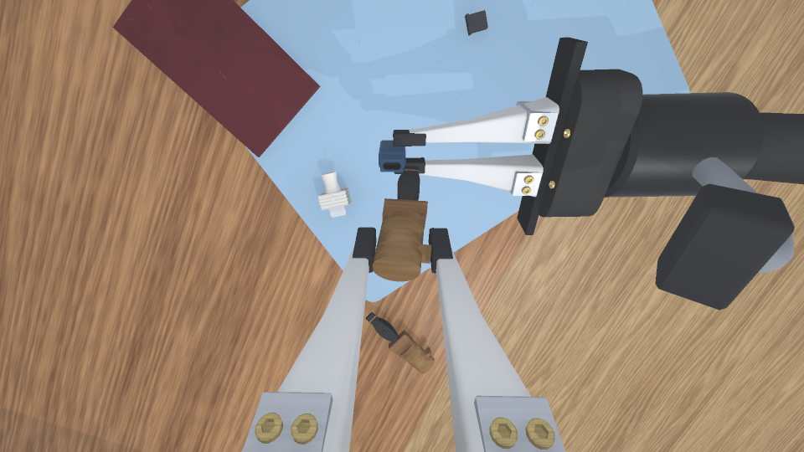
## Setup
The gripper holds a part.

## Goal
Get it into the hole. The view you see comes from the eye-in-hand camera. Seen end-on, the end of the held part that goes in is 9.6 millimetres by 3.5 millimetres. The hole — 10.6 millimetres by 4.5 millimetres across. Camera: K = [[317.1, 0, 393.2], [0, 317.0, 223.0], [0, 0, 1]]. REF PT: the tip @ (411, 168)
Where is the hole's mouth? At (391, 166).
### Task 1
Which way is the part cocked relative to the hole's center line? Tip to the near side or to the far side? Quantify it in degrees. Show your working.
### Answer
If it were straight, the part would be seen about 26° from end-on
It's seen about 31° from end-on
Its tail end leans 31 - 26 = 5° to the far side, so its tip points to the near side
Answer: 5 deg to the near side

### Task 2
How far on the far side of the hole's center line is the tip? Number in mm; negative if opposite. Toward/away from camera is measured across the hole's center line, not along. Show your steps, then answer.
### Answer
Tip at (411, 168), hole at (391, 166)
Gap along the axis ≈ 0.7 mm
Pushed straight in, it lands at (411, 167)
Its miss has a component of 1.4 px to the far side
Scale that way ≈ 1.48 px/mm
Offset = 1.4 / 1.48 = 0.9 mm
Answer: 0.9

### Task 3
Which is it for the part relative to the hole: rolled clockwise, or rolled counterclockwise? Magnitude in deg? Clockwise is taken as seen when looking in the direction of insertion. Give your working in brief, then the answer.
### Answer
Across its tip, its midline runs from (404, 167) to (419, 168)
Matched to the hole, that would run from (404, 167) to (419, 168)
So it's rolled about 0°
Answer: 0 deg

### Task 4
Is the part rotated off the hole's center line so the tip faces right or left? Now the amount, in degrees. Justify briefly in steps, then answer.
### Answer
Tip at (411, 168)
50 mm back along its center line: (403, 220)
If it were straight, that would be at (414, 213)
The difference has a component of 10.5 px left
At about 2.03 px/mm, that's 10.5 / 2.03 = 5.2 mm
Its tail end leans asin(5.2 / 50) = 6° that way, so its tip points right
Answer: 6 deg right

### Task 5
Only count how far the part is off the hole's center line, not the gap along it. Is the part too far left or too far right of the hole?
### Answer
right

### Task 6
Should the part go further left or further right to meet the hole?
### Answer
left

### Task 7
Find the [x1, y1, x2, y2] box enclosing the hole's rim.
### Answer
[383, 163, 400, 169]

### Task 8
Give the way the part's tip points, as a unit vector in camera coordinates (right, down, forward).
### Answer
[0.12, -0.65, 0.75]

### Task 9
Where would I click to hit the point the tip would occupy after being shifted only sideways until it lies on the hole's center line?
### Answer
(391, 166)
